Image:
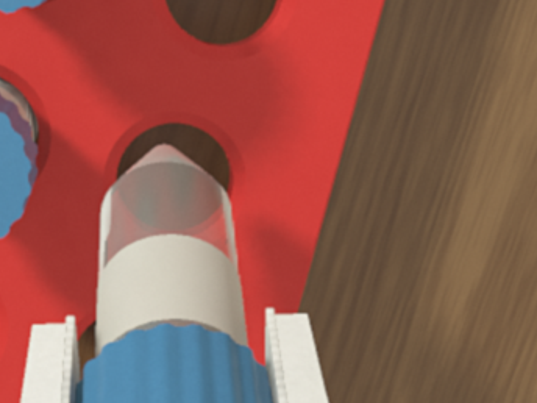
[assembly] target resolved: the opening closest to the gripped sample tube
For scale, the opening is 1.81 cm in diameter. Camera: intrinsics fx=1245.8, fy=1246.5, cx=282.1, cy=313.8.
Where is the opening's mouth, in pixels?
[175, 183]

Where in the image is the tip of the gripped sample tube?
[164, 158]

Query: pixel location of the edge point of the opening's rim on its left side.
[116, 184]

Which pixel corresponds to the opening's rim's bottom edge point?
[176, 241]

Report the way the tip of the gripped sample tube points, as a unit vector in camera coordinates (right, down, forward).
[-0.10, -0.61, 0.79]

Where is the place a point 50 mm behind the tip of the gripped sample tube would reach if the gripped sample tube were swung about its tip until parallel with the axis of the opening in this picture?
[181, 235]

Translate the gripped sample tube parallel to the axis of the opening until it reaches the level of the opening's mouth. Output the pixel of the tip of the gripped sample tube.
[160, 139]

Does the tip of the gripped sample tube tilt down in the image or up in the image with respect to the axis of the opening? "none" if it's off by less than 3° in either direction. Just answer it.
Up

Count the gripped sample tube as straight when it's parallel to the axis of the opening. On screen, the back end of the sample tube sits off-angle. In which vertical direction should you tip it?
Up

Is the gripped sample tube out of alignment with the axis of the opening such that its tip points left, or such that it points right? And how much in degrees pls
Right, 1°

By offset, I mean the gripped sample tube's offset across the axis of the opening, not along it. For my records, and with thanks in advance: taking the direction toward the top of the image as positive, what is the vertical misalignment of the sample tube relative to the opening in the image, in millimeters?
+7 mm
